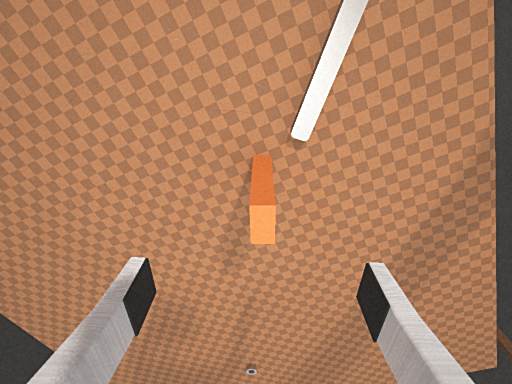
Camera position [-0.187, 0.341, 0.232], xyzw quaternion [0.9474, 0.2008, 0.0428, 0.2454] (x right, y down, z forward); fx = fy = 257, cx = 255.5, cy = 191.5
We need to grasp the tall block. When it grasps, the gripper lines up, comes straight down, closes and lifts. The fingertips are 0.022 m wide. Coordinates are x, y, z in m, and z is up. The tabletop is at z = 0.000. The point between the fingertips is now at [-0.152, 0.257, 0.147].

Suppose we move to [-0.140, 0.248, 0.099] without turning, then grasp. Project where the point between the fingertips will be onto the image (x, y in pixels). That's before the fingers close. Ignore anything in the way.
[269, 233]

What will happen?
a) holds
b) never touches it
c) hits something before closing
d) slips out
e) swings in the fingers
b
